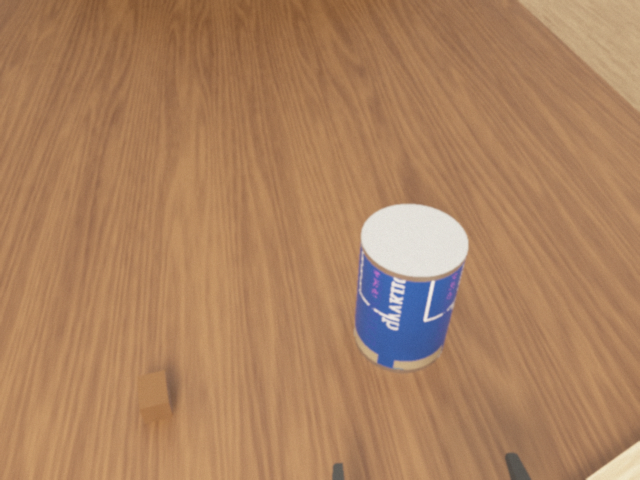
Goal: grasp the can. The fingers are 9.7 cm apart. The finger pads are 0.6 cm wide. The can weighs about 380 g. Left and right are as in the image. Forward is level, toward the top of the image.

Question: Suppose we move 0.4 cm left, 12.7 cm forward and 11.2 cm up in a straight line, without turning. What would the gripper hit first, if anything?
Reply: Nothing
